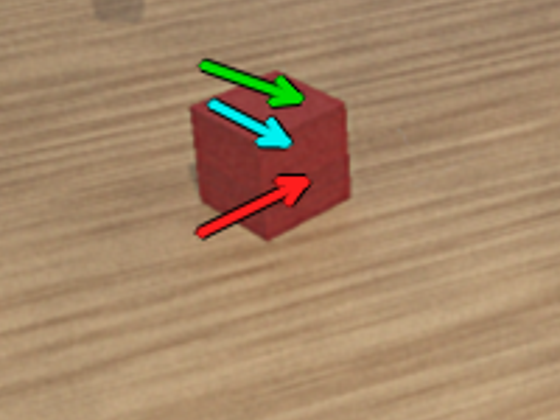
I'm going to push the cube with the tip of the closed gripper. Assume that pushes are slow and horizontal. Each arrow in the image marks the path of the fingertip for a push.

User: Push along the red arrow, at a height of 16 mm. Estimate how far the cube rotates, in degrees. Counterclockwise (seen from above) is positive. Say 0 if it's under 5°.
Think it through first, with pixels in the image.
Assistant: The push goes from (201, 232) to (303, 181).
In the image, it goes mostly right.
The center of mass is at (271, 152). Projected to the push's height, it's at (272, 163).
The push's line passes below the center of mass.
Pushing right, below the center of mass, turns it counterclockwise.
Answer: 47
